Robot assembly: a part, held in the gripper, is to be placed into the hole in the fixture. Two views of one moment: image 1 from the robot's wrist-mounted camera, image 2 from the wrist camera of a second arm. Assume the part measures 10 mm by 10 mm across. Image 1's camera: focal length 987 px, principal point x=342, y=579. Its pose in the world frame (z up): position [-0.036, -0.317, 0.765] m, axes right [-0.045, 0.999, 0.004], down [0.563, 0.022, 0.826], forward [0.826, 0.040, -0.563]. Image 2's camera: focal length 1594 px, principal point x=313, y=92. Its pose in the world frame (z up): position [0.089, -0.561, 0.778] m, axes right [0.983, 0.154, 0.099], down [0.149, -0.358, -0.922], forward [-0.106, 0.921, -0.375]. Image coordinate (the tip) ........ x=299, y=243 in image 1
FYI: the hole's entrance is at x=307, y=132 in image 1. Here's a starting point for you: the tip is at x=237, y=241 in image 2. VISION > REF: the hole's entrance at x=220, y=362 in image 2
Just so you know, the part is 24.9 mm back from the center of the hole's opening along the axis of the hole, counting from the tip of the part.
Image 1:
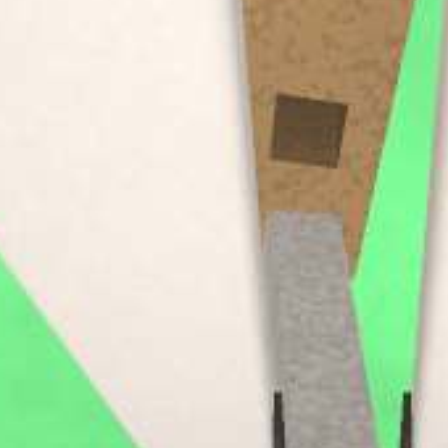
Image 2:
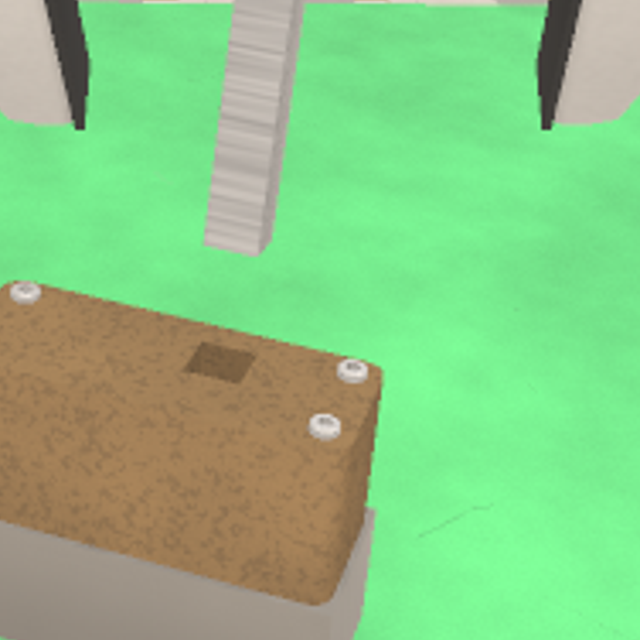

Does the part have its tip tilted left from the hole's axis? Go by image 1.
Yes
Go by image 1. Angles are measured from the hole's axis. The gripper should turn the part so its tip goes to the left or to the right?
So the tip goes to the right.
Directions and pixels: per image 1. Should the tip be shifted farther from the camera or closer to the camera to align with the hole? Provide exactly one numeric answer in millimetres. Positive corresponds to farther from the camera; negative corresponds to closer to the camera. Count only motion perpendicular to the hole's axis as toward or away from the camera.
-1.3
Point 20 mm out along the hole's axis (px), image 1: x=305, y=214
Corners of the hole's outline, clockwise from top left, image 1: x=276, y=93, x=348, y=104, x=337, y=169, x=269, y=159
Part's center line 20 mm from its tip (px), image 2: x=252, y=132
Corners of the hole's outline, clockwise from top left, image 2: x=202, y=341, x=257, y=354, x=239, y=384, x=182, y=370
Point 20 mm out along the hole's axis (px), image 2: x=229, y=263
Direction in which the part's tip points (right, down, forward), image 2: [-0.14, 0.95, 0.27]
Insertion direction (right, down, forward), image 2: [-0.10, 0.92, 0.38]
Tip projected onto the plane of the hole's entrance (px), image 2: x=226, y=365
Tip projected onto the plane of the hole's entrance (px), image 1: x=303, y=140
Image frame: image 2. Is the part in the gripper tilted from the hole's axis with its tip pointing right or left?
Left
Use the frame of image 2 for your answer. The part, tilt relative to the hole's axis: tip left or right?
Left
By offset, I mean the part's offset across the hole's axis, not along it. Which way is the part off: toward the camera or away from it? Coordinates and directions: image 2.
Toward the camera, 0.9 mm.
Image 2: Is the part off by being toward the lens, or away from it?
Toward the lens, 0.9 mm.
